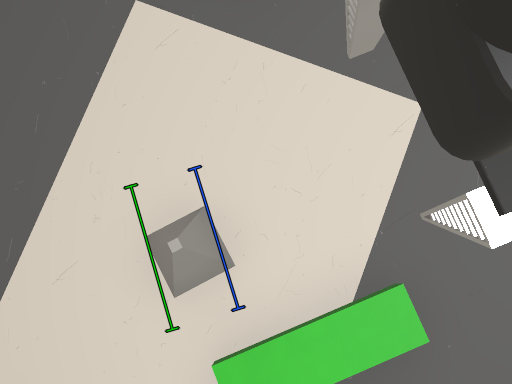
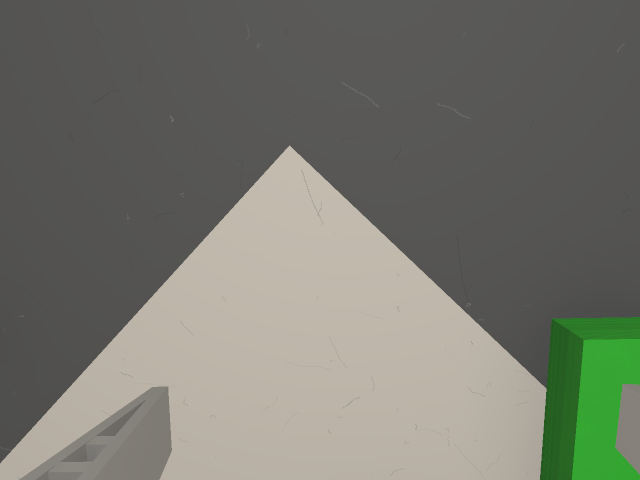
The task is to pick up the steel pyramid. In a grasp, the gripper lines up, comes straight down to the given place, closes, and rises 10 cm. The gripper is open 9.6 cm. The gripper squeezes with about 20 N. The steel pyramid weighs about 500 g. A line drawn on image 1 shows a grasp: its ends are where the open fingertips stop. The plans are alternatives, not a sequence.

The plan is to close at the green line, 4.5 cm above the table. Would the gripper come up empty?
Yes.

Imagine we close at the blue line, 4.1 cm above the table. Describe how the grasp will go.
The fingers miss it, and close on air.
